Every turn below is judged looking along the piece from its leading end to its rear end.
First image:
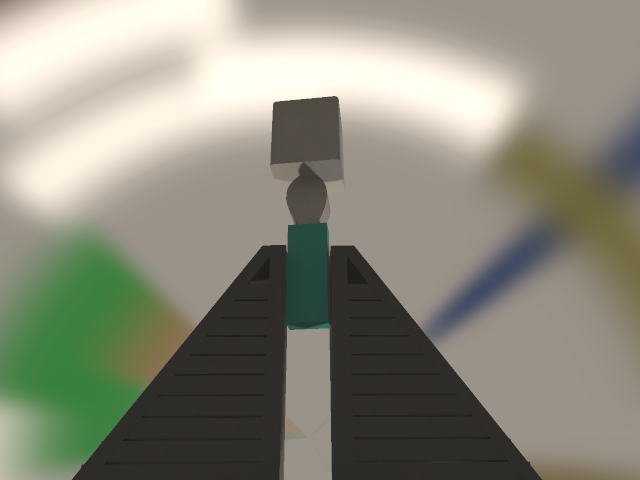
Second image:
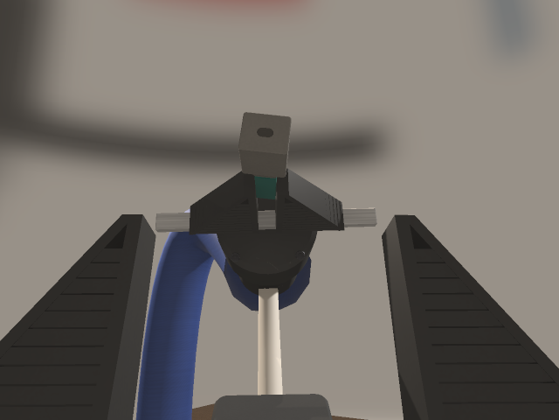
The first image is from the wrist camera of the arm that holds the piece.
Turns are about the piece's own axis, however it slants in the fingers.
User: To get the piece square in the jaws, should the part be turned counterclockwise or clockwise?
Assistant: Counterclockwise
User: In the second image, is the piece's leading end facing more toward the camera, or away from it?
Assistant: Toward
